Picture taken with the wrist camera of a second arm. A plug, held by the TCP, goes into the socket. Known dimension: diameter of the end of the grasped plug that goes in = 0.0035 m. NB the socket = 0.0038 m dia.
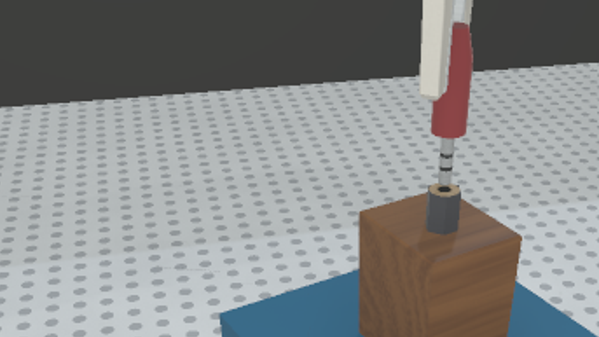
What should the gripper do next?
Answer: Shift the plug 3 mm towards the camera. Then guide it straight in.
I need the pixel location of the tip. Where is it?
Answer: (444, 183)
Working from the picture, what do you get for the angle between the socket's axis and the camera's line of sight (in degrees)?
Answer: 66
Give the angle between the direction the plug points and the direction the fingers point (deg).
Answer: 1
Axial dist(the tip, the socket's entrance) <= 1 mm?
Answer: yes
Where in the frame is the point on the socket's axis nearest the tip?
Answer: (444, 189)
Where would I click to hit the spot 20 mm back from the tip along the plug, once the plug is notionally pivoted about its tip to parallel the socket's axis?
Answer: (450, 107)
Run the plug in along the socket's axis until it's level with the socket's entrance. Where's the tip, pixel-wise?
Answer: (444, 184)
